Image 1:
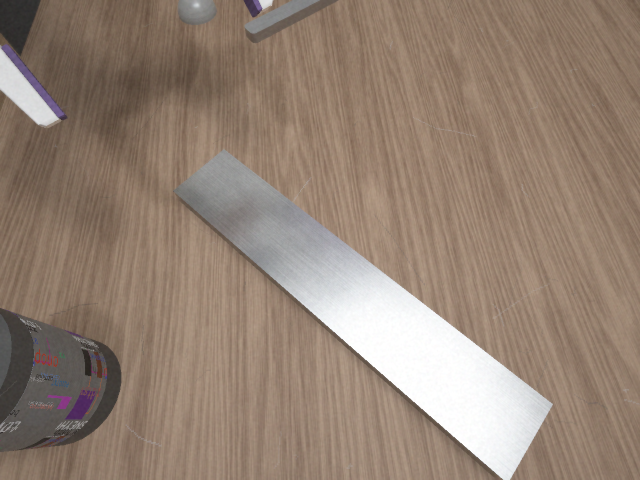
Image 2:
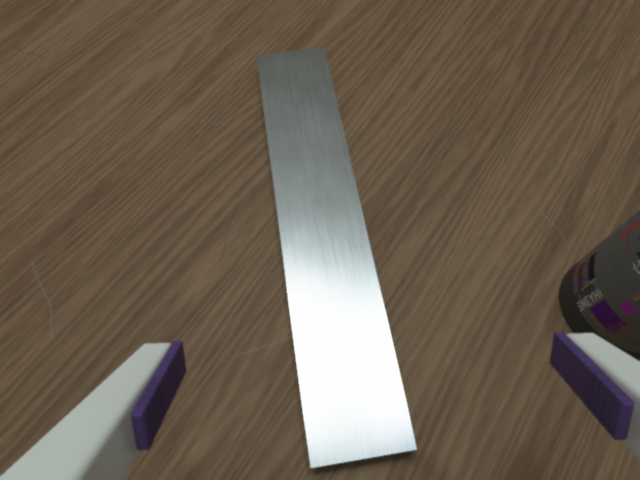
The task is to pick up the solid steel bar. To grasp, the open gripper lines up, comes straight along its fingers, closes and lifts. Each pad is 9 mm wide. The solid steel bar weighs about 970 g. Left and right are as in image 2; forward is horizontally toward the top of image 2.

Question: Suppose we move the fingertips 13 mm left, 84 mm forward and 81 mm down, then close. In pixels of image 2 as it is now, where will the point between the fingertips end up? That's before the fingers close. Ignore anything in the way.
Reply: [319, 217]

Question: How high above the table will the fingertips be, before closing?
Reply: 22 mm

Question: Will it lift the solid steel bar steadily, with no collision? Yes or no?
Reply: No

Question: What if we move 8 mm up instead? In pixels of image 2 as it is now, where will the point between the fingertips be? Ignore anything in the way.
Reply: [370, 343]

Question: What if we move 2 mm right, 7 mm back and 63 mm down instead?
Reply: [362, 412]
